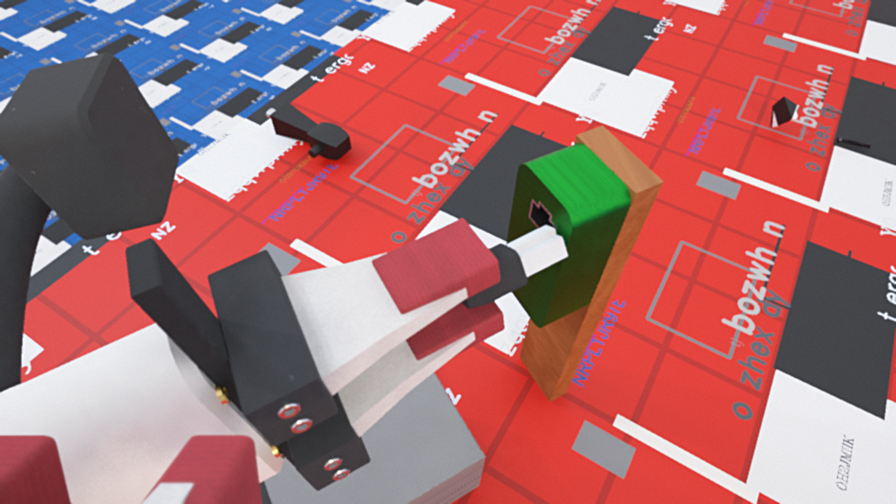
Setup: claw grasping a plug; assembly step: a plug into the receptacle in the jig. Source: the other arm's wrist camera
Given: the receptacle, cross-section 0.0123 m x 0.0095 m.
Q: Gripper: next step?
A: Tilt the plug's tail end 3.1 degrees up in the image and 4.9 degrees toward the camera, pivoting on its leading end. Roll it 35.8 degrees clockwise, as seen from its tail end. Move the plug 7 mm up in the image and 4 mm away from the camera. Then push it straight in.
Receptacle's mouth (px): (542, 222)
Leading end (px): (555, 242)
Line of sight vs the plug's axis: 66.9 degrees
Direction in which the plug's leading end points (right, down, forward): [0.88, -0.42, 0.22]
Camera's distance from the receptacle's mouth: 17.4 cm
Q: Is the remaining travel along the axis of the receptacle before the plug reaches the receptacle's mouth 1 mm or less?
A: Yes
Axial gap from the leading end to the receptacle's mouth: 1 mm
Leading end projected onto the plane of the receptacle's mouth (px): (557, 241)
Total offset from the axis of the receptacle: 8 mm
